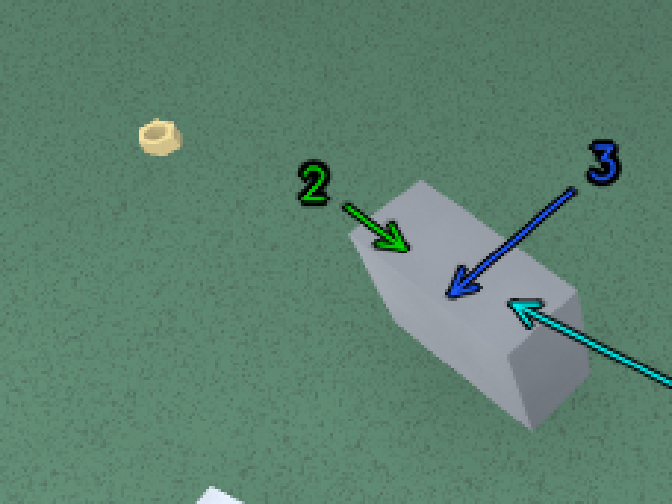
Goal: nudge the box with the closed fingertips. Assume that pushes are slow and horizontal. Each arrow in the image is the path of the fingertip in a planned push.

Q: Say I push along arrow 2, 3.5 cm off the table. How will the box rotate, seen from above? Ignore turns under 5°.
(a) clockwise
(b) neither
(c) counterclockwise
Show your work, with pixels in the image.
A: The push goes from (346, 207) to (403, 247).
In the image, it goes mostly right.
The center of mass is at (477, 308). Projected to the push's height, it's at (472, 293).
The push's line passes through the center of mass.
Pushing right, through the center of mass, slides it with almost no turn.
Answer: b
